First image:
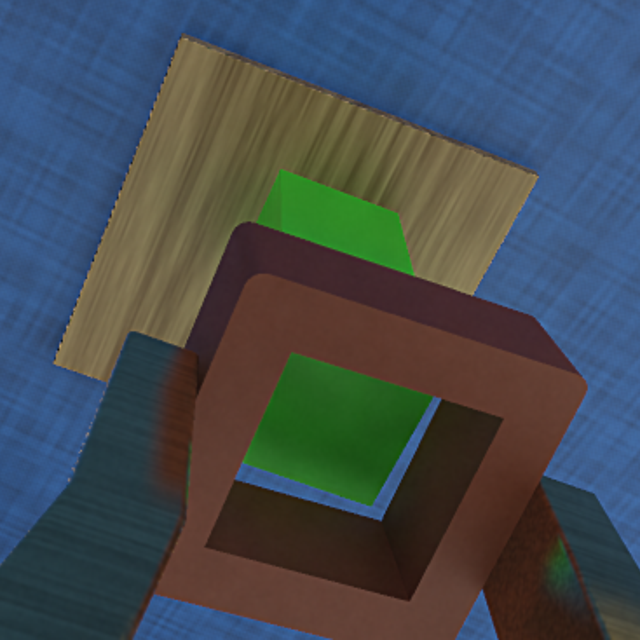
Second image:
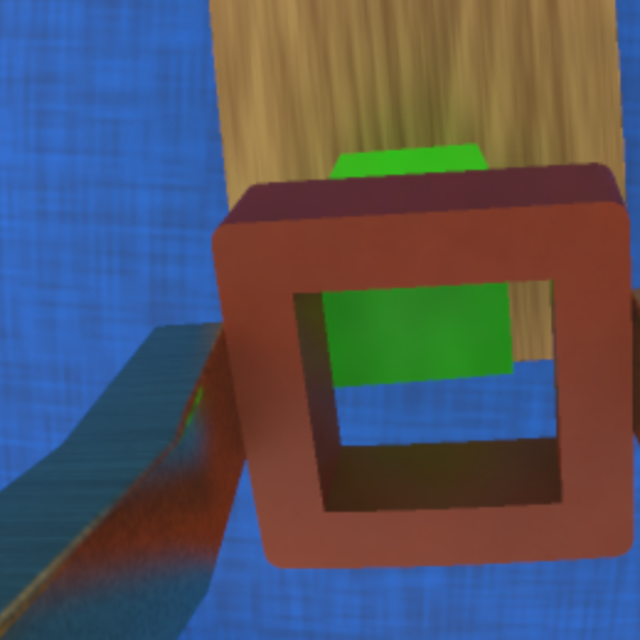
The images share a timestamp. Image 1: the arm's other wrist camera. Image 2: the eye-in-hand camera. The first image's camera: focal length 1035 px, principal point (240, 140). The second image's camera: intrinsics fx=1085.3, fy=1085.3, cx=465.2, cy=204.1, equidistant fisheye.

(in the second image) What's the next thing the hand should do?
Swing the held object's back end 4.7° right and 7.0° to the near side, pivoting on its leading end. Move the held object 0.002 m left and 0.004 m to the near side. Then guide it straight on.
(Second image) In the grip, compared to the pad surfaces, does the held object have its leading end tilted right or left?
Right
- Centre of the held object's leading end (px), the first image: (329, 411)
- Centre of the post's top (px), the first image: (329, 419)
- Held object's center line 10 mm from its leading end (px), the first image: (347, 464)
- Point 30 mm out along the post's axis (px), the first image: (347, 626)
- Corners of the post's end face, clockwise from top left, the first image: (284, 324), (442, 381), (371, 507), (220, 455)
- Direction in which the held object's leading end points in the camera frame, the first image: [-0.10, -0.30, 0.95]
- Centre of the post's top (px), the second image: (415, 293)
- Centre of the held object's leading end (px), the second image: (439, 344)
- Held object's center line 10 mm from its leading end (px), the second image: (434, 388)
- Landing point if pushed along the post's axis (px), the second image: (438, 330)
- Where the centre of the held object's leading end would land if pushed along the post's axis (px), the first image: (327, 384)
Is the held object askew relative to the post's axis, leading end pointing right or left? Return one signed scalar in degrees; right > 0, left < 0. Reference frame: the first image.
-7.5
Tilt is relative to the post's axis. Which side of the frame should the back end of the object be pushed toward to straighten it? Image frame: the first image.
Left
